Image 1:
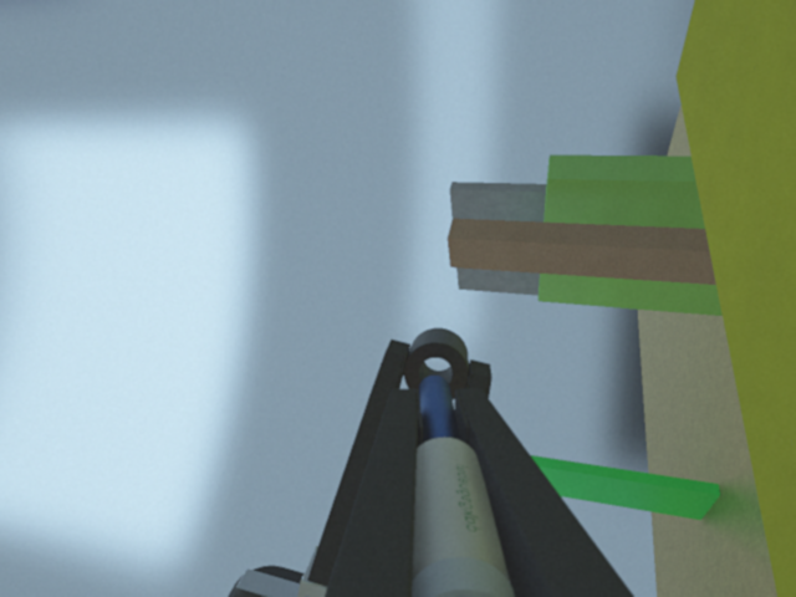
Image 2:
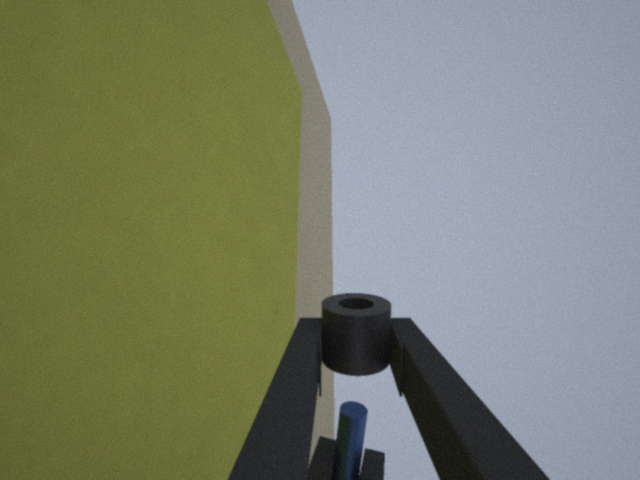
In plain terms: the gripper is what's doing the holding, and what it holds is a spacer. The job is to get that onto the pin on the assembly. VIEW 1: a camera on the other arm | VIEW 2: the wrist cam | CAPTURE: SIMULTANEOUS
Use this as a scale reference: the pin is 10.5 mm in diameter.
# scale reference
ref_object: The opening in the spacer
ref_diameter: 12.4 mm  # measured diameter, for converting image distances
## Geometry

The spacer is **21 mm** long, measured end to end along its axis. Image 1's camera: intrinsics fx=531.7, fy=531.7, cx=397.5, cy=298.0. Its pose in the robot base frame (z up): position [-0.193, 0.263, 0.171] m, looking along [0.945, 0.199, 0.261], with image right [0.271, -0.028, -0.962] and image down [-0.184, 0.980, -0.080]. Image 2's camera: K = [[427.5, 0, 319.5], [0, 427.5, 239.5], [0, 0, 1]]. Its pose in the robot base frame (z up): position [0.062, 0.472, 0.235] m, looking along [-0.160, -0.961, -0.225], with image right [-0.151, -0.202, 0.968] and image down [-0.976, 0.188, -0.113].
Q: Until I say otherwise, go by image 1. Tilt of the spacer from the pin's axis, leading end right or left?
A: Left
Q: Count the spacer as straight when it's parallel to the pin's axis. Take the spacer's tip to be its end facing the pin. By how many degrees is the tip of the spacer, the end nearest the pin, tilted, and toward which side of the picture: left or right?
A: 6° to the left
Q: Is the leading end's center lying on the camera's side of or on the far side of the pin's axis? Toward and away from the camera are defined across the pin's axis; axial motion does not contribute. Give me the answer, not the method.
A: Far side
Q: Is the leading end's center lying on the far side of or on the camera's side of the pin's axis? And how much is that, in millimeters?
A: Far side, 1.6 mm
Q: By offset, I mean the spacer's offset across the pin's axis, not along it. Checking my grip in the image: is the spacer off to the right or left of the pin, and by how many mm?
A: Right, 1.2 mm
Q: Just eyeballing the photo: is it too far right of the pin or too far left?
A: It's too far right.
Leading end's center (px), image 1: (435, 373)
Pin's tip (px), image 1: (434, 390)
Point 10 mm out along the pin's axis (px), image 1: (433, 379)
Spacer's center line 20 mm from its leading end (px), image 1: (438, 357)
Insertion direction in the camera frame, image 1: [-0.02, 0.20, -0.98]
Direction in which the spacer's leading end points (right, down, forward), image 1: [-0.12, 0.20, -0.97]
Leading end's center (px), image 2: (355, 359)
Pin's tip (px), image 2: (353, 409)
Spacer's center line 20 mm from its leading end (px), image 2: (356, 306)
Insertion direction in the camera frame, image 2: [-0.09, 0.97, 0.21]
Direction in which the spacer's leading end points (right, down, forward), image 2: [0.00, 0.98, 0.18]
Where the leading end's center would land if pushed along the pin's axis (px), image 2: (349, 410)
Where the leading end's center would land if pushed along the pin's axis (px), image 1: (438, 394)
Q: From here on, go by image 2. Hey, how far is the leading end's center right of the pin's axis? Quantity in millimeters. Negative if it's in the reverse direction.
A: -1.6
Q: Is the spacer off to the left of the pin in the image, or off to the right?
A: It's off to the left.
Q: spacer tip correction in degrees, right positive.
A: -6
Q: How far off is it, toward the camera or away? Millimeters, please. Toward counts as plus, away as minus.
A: +1.3 mm
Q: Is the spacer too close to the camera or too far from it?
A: Too close
